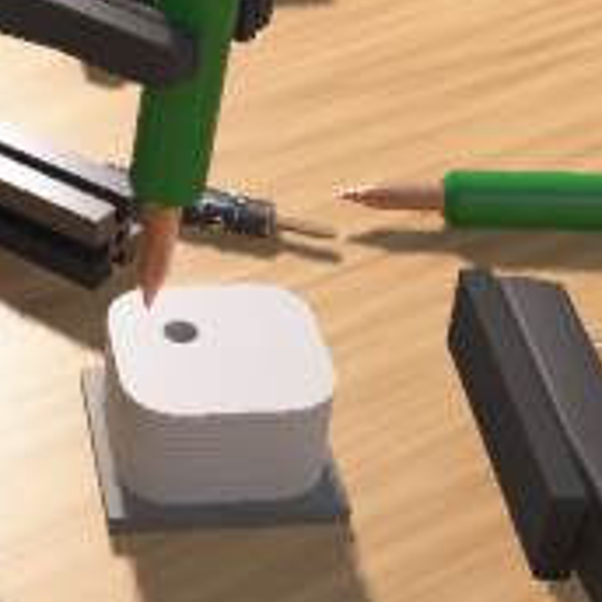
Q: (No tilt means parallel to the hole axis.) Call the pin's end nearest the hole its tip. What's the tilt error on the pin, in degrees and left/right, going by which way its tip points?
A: 3.7° left
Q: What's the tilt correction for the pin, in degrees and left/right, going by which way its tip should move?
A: 3.7° right
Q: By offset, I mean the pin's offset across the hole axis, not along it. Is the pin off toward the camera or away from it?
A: toward
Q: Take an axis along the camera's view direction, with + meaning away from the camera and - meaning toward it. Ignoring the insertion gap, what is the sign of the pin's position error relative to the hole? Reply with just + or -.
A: -
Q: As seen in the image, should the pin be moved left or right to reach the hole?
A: Right
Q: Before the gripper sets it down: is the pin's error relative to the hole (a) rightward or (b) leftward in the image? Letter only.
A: b
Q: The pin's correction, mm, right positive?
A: 5 mm
